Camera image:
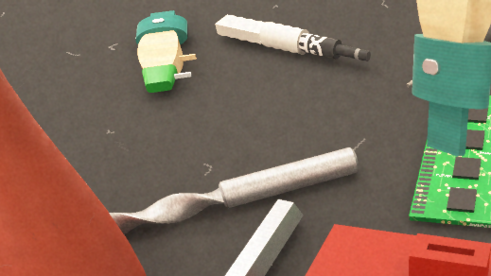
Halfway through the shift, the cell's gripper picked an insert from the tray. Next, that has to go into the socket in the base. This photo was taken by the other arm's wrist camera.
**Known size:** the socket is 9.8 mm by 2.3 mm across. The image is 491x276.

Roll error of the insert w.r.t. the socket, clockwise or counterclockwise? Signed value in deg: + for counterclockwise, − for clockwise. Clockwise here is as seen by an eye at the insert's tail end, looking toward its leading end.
-40
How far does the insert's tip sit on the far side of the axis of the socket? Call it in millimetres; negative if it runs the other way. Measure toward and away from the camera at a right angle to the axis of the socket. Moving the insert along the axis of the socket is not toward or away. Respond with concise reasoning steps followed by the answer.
Leading end at [445, 150], socket at [450, 249]
Gap along the axis ≈ 21.4 mm
Pushed straight in, it lands at [440, 241]
Its miss has a component of 7.6 px to the far side
Scale that way ≈ 2.78 px/mm
Offset = 7.6 / 2.78 = 2.7 mm
Answer: +2.7
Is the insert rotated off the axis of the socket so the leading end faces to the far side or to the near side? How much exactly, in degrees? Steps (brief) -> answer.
If it were straight, the insert would be seen about 62° from end-on
It's seen about 76° from end-on
Its tail end leans 76 - 62 = 14° to the far side, so its leading end points to the near side
Answer: 14 deg to the near side
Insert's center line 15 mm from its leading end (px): [450, 70]
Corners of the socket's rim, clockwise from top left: [428, 243], [475, 249], [473, 256], [426, 249]
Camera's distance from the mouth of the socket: 13.7 cm
